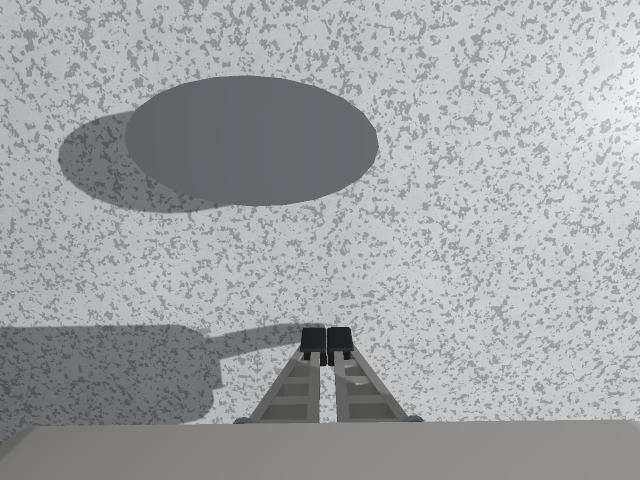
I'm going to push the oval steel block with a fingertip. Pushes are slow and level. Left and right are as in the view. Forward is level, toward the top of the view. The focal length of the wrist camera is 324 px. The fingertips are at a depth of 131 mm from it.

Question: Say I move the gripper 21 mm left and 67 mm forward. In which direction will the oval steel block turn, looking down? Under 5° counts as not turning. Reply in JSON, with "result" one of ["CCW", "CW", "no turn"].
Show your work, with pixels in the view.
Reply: The push goes from [326, 335] to [267, 164].
In the view, it goes mostly up.
The center of mass is at [259, 145]. Projected to the push's height, it's at [263, 146].
The push's line passes through the center of mass.
Pushing up, through the center of mass, slides it with almost no turn.
Answer: {"result": "no turn"}

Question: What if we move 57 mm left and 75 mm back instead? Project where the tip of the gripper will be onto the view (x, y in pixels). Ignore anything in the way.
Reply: [202, 479]

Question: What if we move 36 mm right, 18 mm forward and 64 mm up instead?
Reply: [510, 426]

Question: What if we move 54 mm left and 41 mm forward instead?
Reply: [182, 235]
